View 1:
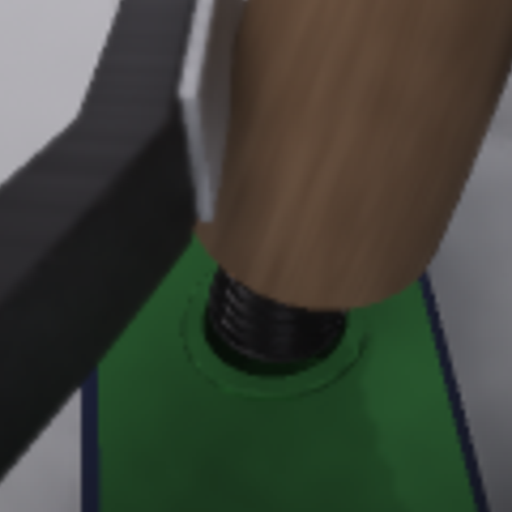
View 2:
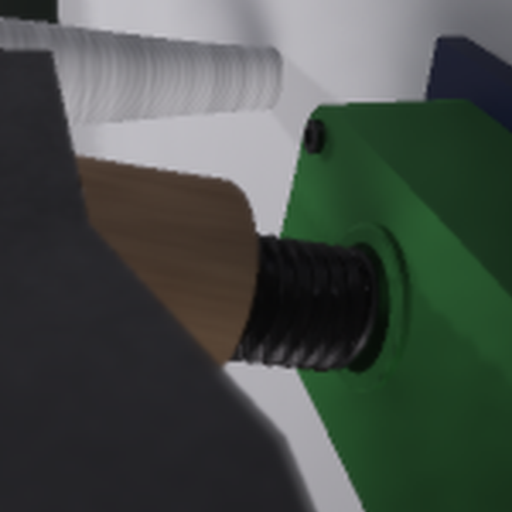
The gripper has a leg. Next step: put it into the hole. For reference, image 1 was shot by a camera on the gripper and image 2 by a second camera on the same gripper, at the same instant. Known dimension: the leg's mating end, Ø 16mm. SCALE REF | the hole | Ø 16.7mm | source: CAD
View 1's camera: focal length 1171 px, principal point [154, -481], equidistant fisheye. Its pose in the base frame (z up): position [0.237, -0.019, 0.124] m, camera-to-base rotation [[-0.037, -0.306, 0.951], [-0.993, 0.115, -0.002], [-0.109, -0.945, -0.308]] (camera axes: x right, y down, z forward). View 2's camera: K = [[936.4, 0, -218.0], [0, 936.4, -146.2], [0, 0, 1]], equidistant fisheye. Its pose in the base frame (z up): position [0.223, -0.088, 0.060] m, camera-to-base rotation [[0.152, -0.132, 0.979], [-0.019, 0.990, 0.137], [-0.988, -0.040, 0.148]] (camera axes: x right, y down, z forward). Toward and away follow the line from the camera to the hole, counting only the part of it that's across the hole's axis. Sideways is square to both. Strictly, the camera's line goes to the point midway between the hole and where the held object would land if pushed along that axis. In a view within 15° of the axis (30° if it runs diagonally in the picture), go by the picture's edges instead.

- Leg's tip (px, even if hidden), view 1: [274, 310]
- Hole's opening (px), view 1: [275, 318]
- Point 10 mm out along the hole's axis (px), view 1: [271, 272]
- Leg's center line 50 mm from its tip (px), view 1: [386, 13]
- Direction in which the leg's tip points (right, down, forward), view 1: [-0.13, 0.93, 0.35]
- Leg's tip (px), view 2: [344, 310]
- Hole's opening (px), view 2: [358, 307]
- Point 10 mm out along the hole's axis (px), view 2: [287, 313]
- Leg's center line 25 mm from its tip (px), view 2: [172, 285]
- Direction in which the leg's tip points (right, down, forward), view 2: [0.96, 0.27, -0.06]
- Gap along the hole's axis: 2.2 mm
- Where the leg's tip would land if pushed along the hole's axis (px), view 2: [359, 308]
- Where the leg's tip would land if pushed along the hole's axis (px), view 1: [275, 319]

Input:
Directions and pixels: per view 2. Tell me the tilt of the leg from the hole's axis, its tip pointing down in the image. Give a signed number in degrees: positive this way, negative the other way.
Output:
+9

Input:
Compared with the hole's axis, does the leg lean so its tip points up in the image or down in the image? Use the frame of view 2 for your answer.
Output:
Down

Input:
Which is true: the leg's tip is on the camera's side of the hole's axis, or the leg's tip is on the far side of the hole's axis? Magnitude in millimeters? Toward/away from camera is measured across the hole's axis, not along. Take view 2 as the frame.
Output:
Camera's side, 0.1 mm

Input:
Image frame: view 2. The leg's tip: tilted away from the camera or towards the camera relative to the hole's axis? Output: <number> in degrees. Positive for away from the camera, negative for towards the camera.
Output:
+10

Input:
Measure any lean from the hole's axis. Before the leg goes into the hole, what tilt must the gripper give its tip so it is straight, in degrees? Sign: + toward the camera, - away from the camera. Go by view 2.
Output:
+10°

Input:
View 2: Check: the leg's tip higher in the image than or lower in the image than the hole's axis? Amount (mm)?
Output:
Lower, 0.1 mm

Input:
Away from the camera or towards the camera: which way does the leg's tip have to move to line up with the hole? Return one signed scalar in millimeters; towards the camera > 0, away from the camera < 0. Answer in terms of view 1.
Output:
-0.2
